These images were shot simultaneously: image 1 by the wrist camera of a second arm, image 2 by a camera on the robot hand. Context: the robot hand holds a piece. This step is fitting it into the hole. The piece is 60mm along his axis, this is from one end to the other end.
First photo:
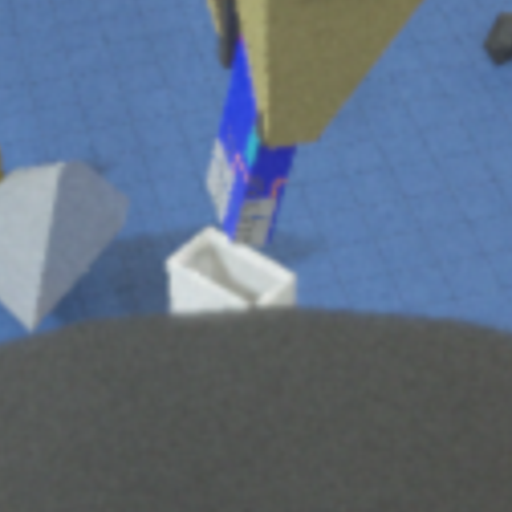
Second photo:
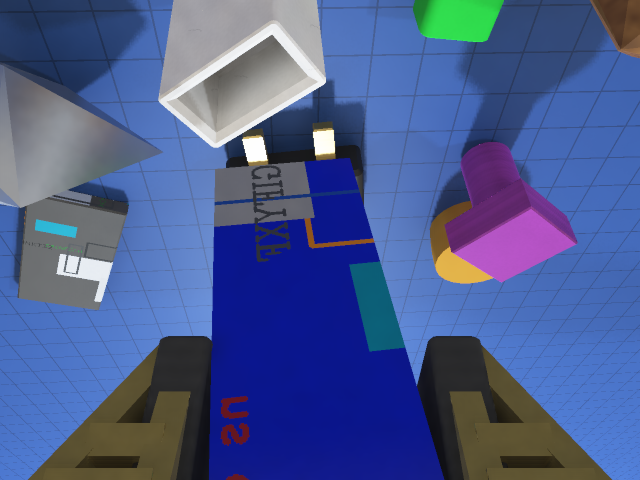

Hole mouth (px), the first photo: (231, 268)
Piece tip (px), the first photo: (237, 214)
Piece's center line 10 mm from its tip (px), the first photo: (245, 181)
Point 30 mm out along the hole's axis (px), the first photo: (227, 174)
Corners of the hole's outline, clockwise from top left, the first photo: (181, 260), (210, 235), (281, 276), (252, 302)
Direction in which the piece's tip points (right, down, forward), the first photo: [-0.20, 0.66, 0.72]
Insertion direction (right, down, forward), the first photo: [0.01, 0.67, 0.74]
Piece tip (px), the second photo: (284, 186)
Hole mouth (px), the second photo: (241, 91)
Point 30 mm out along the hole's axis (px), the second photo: (239, 218)
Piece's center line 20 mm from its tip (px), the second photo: (296, 274)
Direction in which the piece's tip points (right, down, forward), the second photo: [-0.12, -0.65, 0.75]
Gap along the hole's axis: 2.40 cm
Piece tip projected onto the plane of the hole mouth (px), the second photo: (280, 89)
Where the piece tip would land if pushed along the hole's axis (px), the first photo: (240, 288)
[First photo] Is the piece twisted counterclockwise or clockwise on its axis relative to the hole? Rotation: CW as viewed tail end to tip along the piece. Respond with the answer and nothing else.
Clockwise
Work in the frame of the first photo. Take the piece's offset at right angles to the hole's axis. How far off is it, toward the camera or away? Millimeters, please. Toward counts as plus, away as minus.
+6.8 mm
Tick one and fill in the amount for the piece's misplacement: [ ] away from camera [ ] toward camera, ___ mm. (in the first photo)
Toward camera, 6.8 mm
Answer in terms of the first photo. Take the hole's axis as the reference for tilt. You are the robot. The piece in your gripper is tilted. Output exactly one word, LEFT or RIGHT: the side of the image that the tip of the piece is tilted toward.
LEFT
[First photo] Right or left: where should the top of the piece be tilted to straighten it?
left
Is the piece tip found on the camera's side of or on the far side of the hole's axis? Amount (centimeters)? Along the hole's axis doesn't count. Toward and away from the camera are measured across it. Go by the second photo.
0.07 cm to the camera's side
